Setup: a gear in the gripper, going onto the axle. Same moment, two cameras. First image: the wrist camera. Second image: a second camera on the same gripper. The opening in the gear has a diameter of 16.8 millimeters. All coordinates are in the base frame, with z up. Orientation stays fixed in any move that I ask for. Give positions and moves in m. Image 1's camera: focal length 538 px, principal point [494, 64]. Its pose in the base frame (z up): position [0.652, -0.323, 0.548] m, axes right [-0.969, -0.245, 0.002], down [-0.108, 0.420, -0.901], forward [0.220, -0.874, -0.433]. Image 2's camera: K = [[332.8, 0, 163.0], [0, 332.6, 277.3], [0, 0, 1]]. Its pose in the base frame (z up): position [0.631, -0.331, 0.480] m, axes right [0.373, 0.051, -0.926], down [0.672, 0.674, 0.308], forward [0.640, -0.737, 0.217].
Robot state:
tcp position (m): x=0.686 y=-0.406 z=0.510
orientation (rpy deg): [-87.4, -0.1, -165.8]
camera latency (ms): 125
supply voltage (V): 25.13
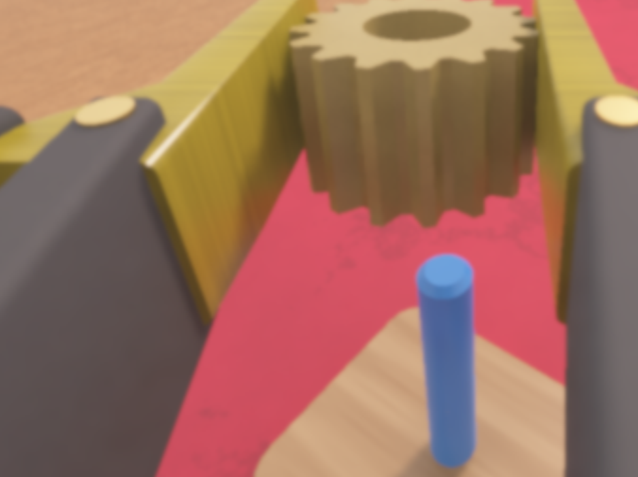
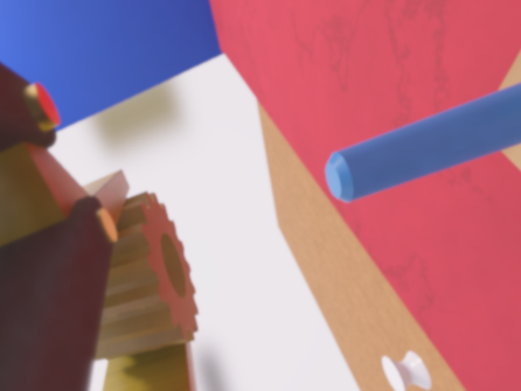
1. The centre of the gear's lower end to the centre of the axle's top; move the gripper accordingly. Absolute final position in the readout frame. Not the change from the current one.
x=0.690 y=-0.423 z=0.466
